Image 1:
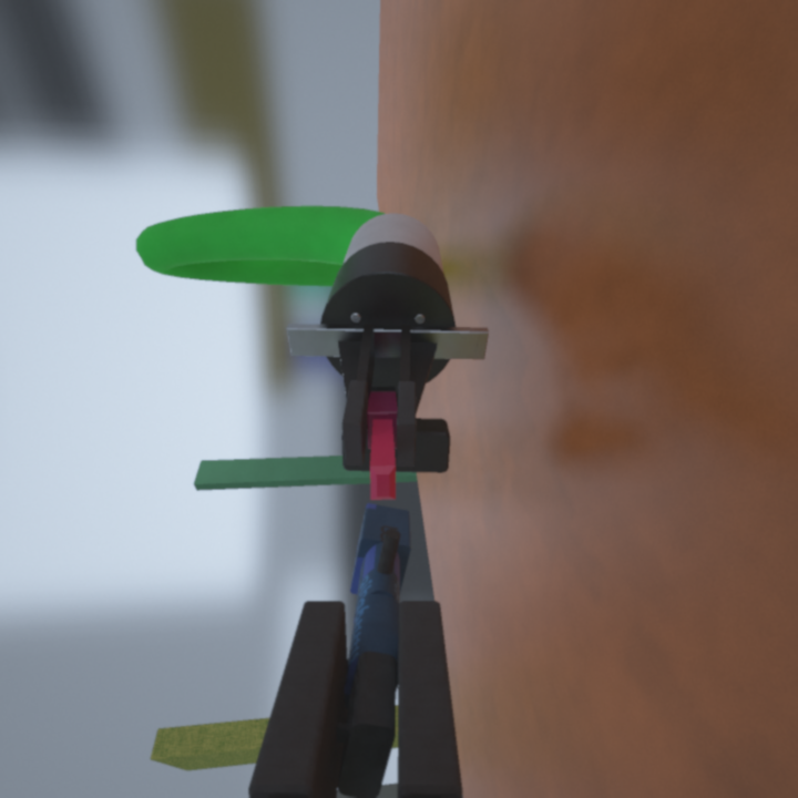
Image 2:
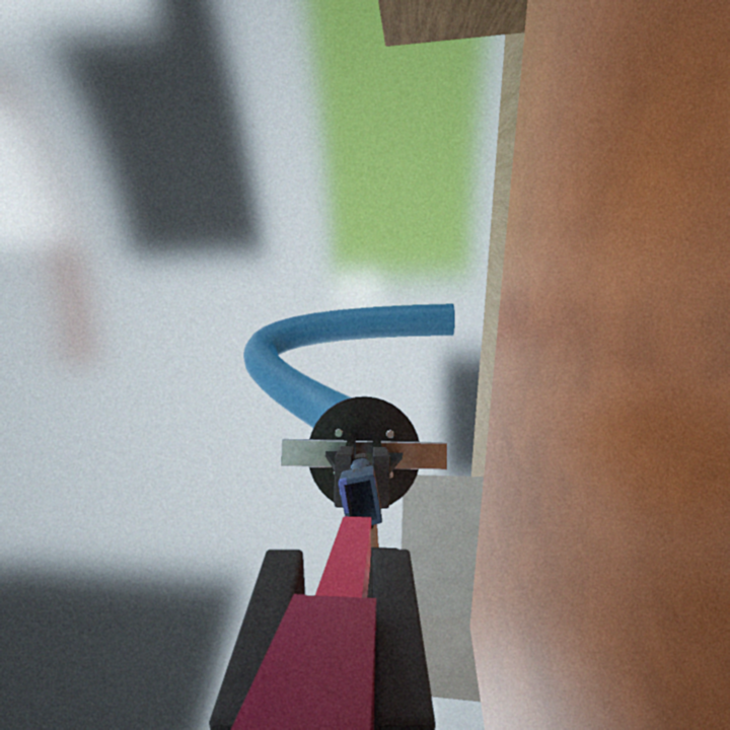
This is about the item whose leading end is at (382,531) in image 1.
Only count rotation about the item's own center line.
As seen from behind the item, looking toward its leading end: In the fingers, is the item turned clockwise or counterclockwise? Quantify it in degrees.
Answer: 12° clockwise

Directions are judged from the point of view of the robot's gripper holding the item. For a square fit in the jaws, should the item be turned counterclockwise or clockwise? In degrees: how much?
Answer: 12° counterclockwise

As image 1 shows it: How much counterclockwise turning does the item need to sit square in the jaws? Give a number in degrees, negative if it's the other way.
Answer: 12

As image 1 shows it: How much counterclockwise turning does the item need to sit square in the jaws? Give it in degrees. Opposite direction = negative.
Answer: 12
